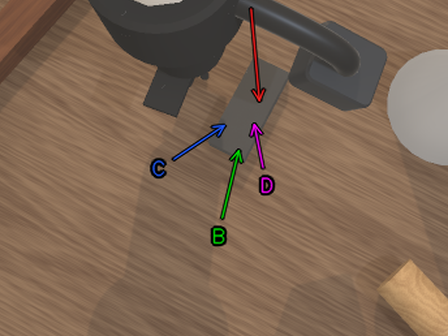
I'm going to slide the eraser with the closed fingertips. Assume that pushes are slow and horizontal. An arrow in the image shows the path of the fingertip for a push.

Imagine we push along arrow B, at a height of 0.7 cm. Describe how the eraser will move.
It slides along with almost no turn.
